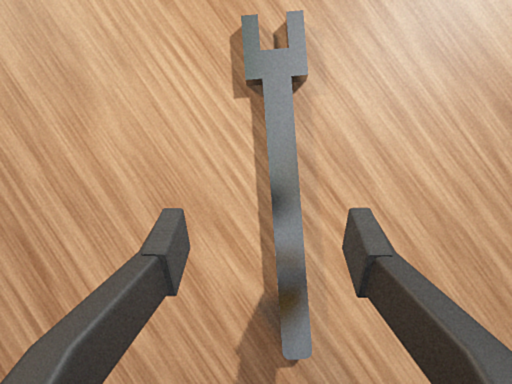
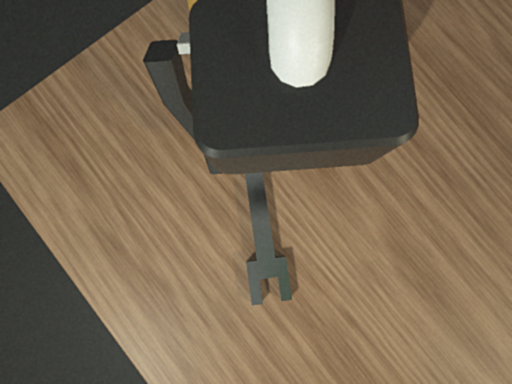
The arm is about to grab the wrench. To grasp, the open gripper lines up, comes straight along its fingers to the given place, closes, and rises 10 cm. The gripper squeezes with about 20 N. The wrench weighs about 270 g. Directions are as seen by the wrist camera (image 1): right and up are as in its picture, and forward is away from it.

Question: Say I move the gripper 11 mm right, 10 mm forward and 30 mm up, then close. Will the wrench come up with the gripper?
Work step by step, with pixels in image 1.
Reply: Open fingertips: (214, 166) and (362, 165)
Their height above the table: 29 mm
Way in: clear.
Between the pads: nothing. They close 16 mm short of it.
Answer: No
